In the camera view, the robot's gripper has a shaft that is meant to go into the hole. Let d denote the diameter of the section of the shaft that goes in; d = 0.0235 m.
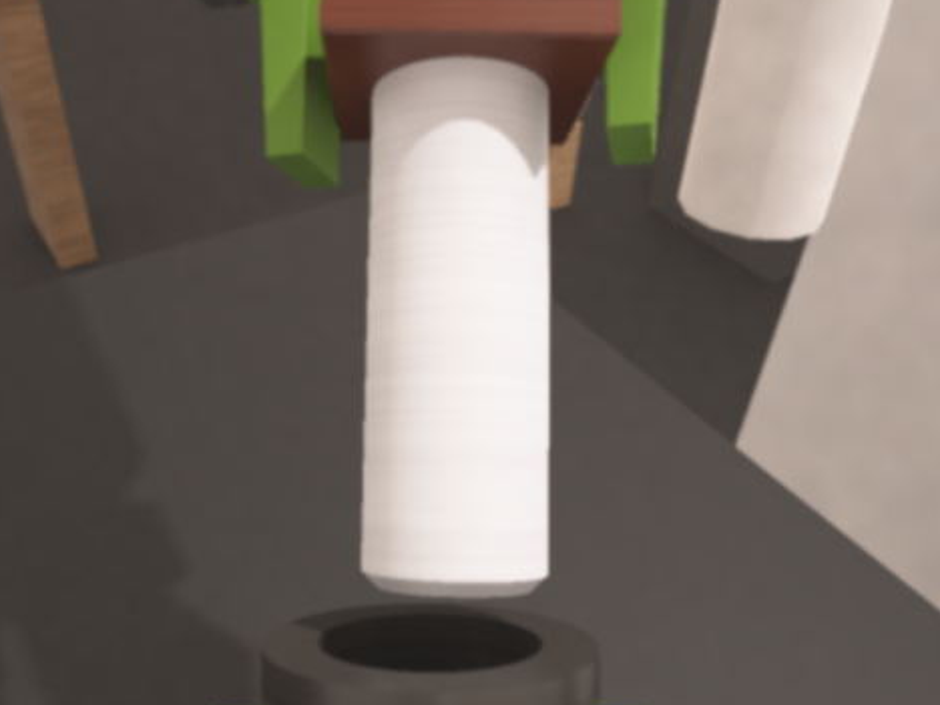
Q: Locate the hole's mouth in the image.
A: (429, 639)
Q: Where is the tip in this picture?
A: (453, 587)
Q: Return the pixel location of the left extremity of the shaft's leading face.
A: (377, 585)
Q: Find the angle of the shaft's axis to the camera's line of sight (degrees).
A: 84°
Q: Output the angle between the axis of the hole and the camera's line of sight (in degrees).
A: 76°
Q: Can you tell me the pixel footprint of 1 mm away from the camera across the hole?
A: 2.1
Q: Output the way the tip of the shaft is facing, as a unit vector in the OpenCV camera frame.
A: [-0.02, 0.99, -0.12]
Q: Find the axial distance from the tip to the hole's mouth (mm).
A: 5.8 mm
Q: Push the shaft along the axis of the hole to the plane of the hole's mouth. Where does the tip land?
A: (453, 633)
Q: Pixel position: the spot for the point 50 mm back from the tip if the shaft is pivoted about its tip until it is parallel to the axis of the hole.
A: (452, 196)
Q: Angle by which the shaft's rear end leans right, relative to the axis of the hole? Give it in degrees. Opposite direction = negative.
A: 1
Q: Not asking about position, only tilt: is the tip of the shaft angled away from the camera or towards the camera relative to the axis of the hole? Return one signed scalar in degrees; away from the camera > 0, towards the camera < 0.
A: -5
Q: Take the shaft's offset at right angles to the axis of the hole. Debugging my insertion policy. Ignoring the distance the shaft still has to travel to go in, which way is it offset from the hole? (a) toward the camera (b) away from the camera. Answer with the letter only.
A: b
